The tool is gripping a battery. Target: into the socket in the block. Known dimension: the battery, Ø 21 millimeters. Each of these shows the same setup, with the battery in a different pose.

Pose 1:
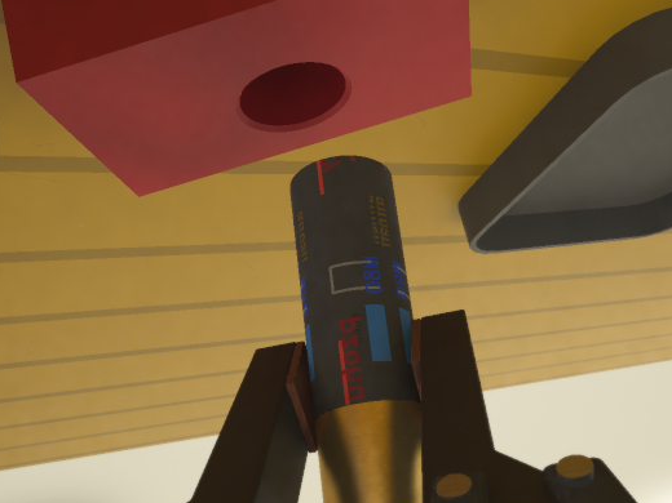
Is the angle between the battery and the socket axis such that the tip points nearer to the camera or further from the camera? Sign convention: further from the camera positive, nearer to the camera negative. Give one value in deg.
+6
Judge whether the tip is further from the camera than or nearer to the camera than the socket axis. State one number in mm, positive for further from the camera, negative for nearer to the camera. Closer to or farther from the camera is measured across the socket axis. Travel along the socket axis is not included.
-4.6
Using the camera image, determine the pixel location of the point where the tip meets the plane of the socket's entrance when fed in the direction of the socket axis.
(313, 81)

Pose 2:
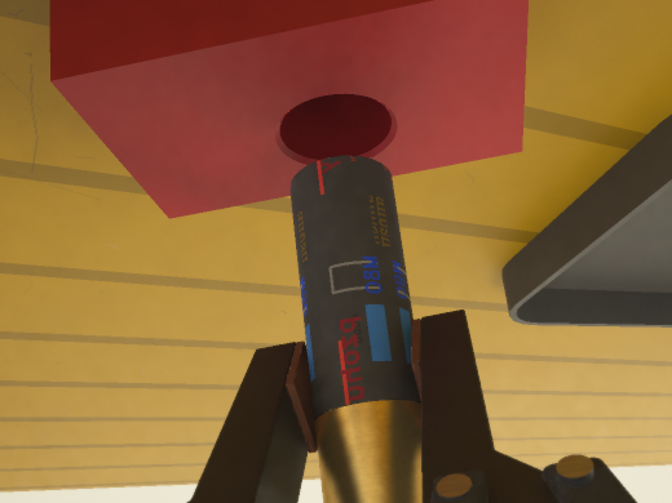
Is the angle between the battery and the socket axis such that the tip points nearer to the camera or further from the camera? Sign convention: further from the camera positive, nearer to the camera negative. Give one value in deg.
0
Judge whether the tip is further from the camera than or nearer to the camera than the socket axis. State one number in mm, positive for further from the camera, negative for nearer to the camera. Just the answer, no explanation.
+0.3
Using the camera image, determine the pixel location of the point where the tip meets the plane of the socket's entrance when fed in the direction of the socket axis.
(334, 134)

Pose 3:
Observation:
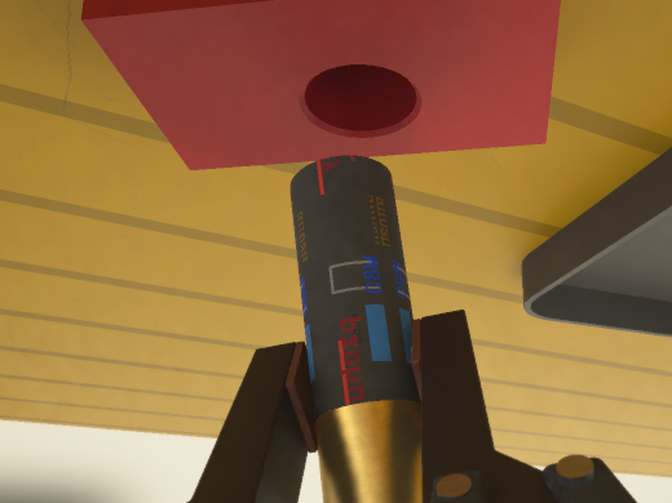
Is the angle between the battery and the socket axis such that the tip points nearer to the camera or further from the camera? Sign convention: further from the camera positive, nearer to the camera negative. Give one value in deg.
+2
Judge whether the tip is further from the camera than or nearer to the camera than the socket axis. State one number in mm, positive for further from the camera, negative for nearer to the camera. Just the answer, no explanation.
+1.5
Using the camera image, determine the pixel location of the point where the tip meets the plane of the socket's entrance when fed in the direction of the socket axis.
(342, 107)

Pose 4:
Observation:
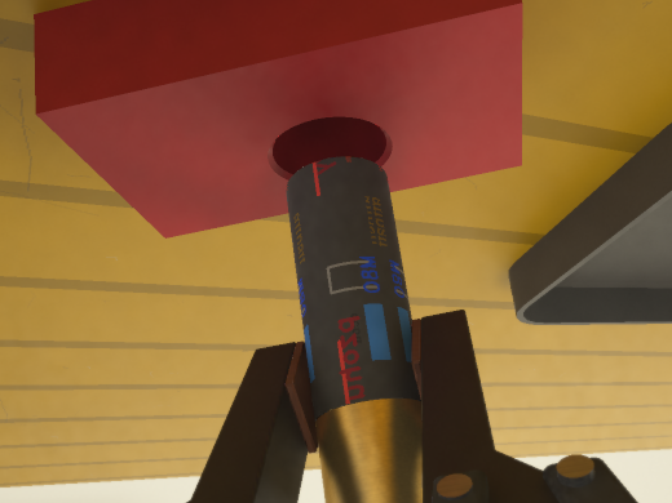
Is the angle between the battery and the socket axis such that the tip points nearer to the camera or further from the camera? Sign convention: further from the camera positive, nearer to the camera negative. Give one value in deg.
+2
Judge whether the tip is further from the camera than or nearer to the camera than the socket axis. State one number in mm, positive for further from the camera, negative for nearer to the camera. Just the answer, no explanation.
+2.2
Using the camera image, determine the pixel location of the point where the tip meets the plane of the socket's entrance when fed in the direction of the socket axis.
(333, 159)

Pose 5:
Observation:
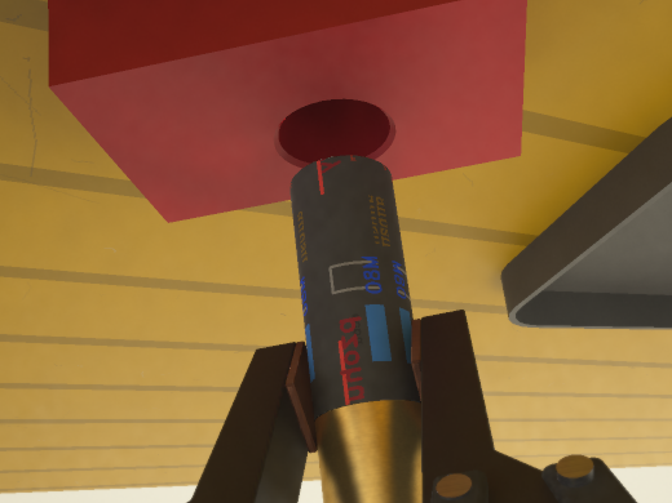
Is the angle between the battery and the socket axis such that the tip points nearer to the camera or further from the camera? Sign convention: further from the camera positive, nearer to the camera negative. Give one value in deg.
0
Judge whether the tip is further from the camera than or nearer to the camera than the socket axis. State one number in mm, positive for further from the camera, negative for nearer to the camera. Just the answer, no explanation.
0.0
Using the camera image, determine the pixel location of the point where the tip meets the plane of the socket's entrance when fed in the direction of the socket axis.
(335, 137)

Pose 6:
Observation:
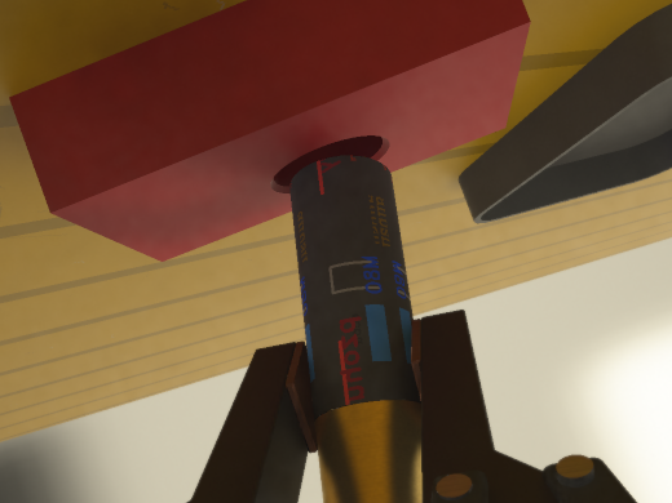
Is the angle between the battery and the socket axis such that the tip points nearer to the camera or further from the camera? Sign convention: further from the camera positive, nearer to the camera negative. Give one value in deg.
+16
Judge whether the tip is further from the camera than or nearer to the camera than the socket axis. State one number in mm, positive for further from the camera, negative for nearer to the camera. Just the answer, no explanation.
+1.7
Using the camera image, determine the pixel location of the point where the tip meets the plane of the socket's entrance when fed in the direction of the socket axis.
(334, 167)
